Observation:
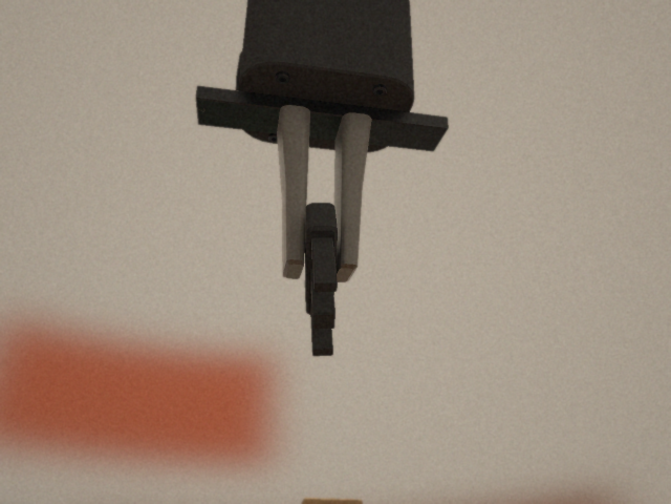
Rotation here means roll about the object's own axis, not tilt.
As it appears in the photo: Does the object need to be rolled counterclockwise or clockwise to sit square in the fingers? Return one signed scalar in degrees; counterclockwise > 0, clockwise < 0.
-7

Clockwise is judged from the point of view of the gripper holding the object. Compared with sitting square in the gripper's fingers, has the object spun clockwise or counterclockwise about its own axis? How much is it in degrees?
clockwise, 7 degrees
